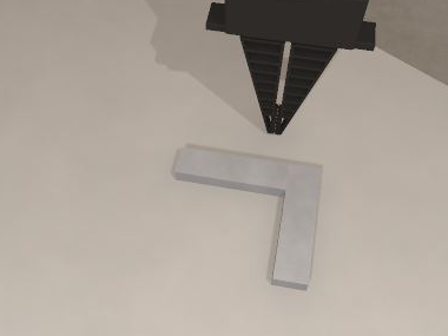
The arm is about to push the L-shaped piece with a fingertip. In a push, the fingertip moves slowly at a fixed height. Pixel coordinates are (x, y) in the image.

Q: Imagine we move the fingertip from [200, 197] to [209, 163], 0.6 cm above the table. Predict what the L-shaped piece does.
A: It slides, and turns clockwise by about 15° (seen from above).
